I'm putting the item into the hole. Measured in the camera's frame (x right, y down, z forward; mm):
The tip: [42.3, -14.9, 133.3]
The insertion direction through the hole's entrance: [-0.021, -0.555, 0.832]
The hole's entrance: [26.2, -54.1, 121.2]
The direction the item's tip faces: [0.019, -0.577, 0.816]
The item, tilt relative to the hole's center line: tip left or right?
Right

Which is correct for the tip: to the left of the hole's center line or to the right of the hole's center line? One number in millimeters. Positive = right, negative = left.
15.8

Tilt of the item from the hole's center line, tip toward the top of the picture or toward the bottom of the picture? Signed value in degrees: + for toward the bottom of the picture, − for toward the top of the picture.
-2

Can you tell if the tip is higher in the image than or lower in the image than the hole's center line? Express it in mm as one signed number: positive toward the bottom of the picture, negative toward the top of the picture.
39.3
